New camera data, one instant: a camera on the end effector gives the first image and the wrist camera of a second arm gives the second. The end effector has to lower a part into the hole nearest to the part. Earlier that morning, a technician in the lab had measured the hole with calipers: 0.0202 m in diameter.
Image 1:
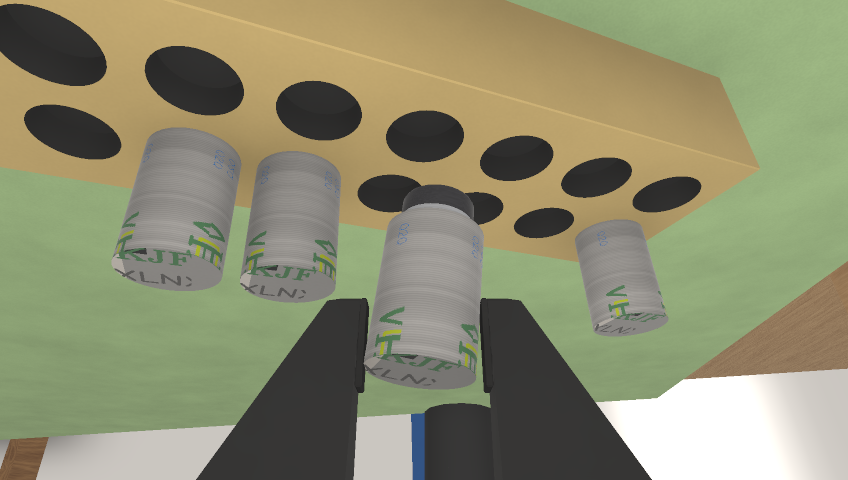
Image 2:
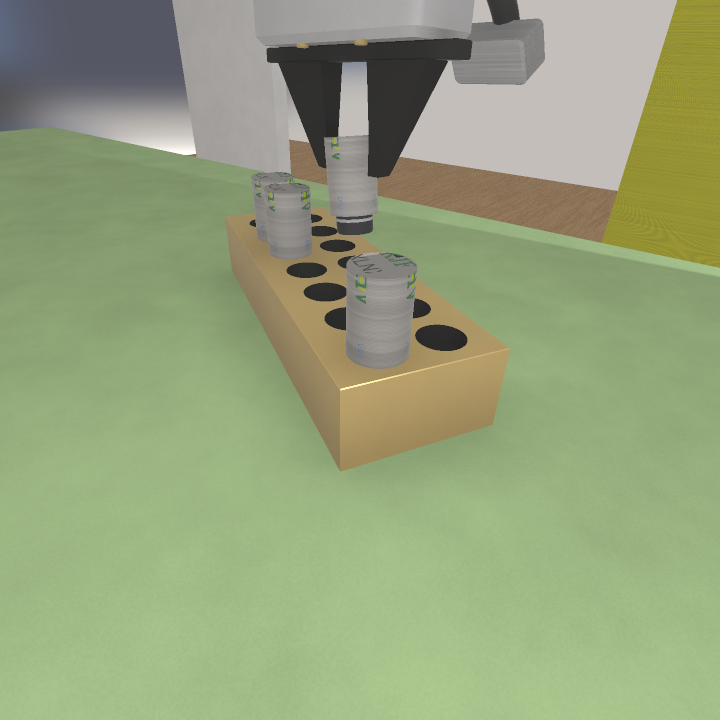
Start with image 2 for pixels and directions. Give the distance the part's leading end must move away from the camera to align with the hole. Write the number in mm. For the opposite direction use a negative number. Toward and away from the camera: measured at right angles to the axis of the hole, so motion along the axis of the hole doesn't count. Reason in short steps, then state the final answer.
Image 2: leading end at [355, 231], hole at [356, 262]
Image 1: leading end at [438, 205], hole at [425, 138]
Let g be the gap along the axis, d the offset away from image 2's camera, and s the offset to the right in image 2
s ≈ -1.1 mm
In image 2 it looks 14.8 mm out along the axis: 0.93 g + 0.37 d = 14.8
In image 1 it looks 16.6 mm out along the axis: 0.76 g - 0.48 d - 0.44 s = 16.6
Solving: g = 18.0 mm, d = -5.1 mm
=> 5.1
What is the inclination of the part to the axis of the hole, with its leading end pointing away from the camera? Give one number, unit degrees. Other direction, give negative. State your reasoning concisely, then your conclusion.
If it were straight, the part would be seen about 72° from end-on
It's seen about 80° from end-on
Its tail end leans 80 - 72 = 8° farther from the camera, so its leading end points closer to the camera
=> -8
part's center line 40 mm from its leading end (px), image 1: [420, 361]
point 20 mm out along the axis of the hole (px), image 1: [428, 202]
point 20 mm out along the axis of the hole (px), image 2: [357, 224]
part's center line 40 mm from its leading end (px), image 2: [350, 142]
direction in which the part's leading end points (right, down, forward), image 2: [0.05, 0.90, 0.43]
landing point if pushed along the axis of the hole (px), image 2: [354, 266]
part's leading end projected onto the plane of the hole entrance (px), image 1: [435, 148]
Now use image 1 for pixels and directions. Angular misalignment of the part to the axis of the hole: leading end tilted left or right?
right
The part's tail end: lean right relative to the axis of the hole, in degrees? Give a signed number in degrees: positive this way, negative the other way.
-8
